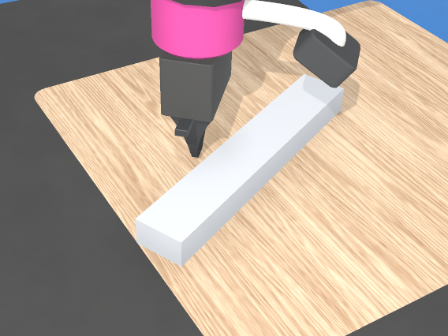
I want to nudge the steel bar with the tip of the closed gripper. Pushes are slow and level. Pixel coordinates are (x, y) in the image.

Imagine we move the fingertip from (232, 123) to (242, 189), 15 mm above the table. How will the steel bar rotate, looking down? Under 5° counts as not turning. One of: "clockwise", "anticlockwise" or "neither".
anticlockwise
